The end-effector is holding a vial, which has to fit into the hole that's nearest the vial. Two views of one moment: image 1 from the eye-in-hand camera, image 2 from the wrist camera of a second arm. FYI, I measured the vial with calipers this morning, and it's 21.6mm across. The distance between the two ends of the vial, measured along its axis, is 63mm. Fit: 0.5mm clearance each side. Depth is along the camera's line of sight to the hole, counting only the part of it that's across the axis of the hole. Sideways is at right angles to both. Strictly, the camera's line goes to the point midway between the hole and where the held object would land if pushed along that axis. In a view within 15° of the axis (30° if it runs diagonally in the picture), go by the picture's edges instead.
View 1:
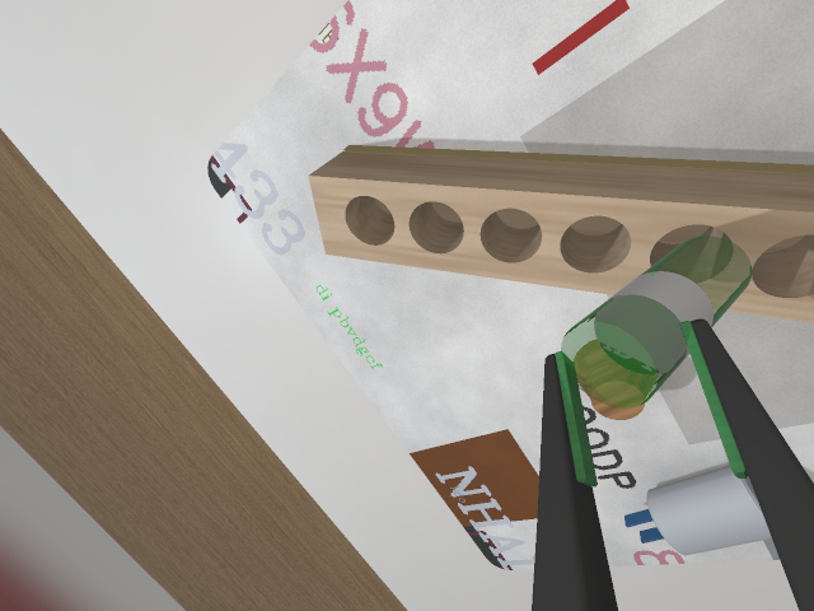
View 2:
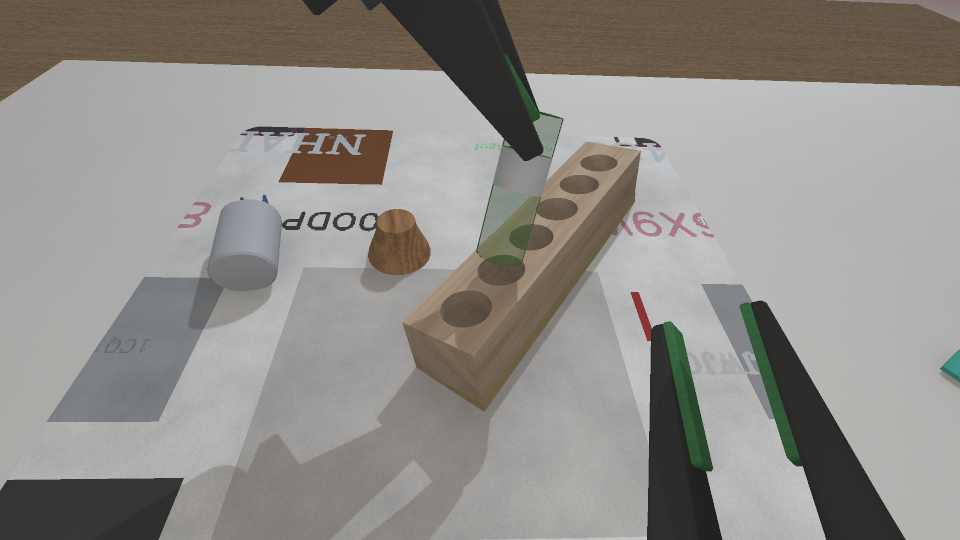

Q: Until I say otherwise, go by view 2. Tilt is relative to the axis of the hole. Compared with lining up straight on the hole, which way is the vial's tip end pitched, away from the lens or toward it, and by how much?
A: Toward the lens, 22°
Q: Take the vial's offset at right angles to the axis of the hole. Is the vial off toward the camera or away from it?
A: toward
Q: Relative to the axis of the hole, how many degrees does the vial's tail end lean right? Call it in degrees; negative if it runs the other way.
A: 20
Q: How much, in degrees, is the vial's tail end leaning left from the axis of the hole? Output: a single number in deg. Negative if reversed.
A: -20
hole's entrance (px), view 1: [689, 256]
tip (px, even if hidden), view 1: [708, 269]
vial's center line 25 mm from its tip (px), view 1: [674, 300]
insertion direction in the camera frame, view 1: [0.35, -0.60, 0.72]
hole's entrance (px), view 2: [501, 269]
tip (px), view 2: [498, 258]
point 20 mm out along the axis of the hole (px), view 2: [497, 235]
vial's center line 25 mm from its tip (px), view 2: [513, 204]
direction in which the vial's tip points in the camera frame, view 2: [-0.23, 0.92, 0.33]
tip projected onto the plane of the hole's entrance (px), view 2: [500, 274]
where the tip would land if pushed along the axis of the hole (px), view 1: [702, 253]
